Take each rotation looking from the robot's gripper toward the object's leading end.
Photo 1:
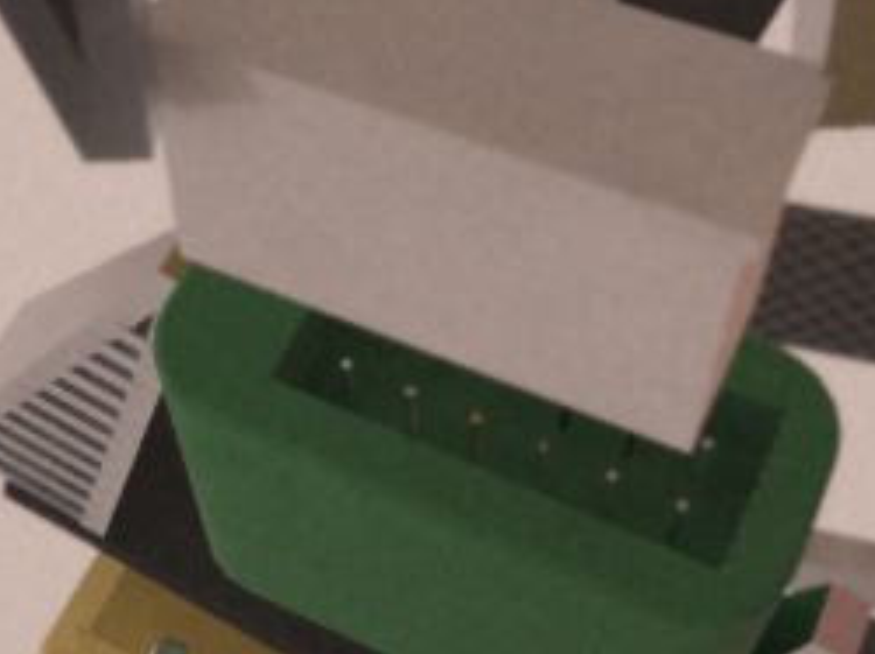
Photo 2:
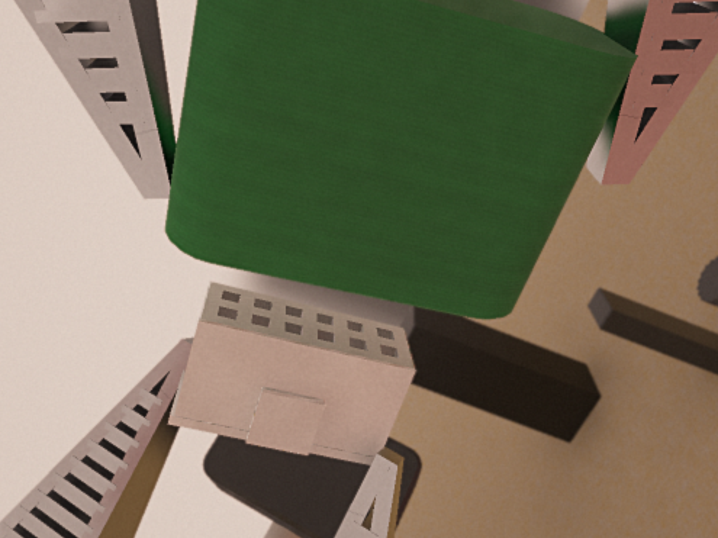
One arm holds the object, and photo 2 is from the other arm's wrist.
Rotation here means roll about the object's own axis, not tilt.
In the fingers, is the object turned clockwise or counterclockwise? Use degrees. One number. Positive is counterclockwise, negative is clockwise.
-28
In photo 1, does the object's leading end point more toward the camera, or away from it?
away
